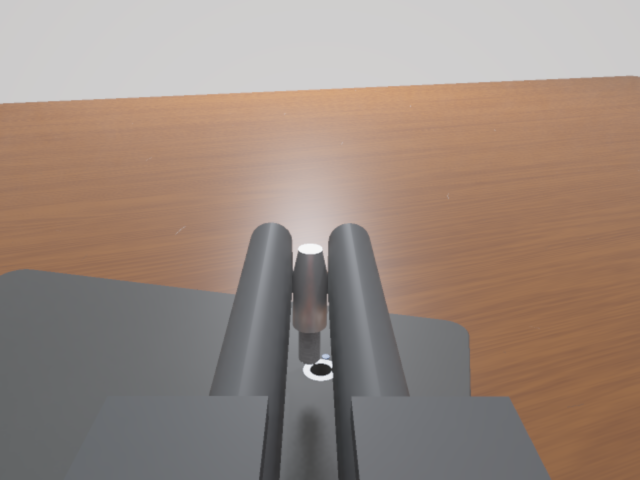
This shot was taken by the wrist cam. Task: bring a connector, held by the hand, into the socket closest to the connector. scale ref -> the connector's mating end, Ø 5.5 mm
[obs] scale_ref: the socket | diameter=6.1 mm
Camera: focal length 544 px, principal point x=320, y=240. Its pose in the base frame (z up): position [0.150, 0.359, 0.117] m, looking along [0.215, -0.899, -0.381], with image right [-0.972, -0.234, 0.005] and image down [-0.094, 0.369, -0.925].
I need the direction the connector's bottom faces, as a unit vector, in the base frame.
[0.01, -0.01, -1.00]
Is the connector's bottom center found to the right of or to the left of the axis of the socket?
Left
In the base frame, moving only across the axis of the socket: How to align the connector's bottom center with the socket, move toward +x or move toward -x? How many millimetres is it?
1.7 mm -x
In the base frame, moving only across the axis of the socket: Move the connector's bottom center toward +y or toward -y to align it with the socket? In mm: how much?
5.5 mm -y
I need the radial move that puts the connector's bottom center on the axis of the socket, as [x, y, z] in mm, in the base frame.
[-1.7, -5.5, 0.0]
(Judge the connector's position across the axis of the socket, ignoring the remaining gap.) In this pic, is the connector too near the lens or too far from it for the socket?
Too near
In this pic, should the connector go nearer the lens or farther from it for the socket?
Farther
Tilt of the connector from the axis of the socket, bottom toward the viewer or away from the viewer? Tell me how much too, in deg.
1 degree away
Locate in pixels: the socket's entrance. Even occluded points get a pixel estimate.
x=320, y=369
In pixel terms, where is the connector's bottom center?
x=309, y=360
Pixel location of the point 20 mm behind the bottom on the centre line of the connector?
x=310, y=291
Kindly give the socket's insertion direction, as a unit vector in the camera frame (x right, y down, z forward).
[0.00, 0.92, 0.38]
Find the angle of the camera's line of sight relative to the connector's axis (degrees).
54
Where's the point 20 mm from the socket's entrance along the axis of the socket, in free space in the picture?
x=321, y=304
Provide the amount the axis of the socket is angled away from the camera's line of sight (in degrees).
54
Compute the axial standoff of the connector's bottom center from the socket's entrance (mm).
6.3
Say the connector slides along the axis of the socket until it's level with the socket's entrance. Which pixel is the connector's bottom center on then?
x=309, y=380
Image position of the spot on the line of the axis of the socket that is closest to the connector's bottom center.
x=321, y=349
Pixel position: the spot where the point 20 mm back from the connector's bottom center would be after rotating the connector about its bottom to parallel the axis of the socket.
x=309, y=291
